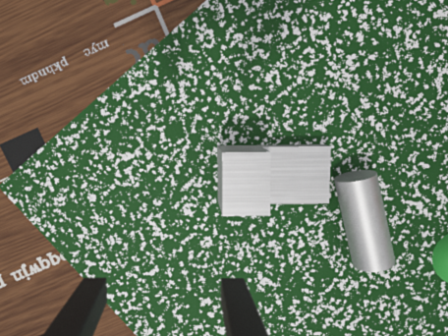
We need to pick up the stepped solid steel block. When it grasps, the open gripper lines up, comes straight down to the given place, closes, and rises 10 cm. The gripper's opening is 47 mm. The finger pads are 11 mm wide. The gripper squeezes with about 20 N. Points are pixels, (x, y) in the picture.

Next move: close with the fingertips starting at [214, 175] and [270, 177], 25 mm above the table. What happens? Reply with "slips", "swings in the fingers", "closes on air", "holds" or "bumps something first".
holds
